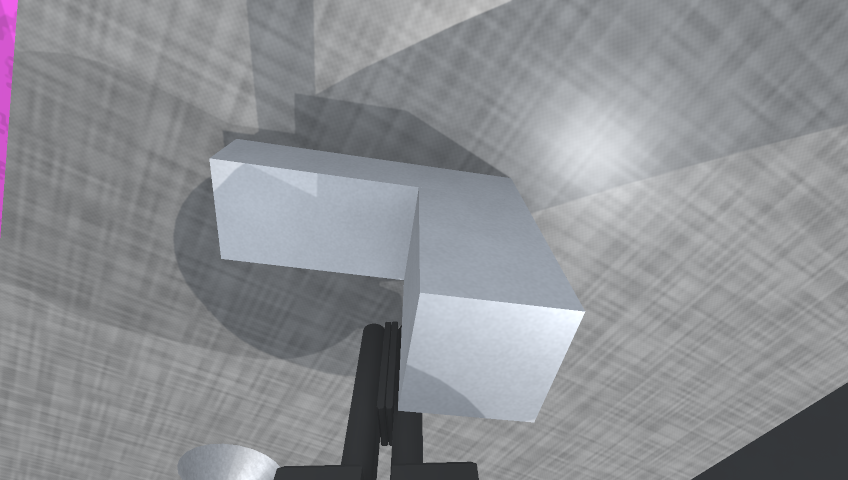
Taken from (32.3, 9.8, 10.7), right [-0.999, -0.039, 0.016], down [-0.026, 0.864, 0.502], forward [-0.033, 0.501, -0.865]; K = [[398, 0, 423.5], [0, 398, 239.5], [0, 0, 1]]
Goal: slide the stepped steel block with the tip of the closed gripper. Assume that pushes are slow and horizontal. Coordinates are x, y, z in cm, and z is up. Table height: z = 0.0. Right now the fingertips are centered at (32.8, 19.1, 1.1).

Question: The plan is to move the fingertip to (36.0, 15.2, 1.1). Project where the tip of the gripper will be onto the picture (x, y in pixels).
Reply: (277, 231)

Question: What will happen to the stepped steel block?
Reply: It slides, and turns clockwise by about 20° (seen from above).

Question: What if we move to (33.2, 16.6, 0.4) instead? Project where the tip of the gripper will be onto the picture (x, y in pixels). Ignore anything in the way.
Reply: (381, 261)

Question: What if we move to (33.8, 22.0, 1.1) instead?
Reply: (364, 397)
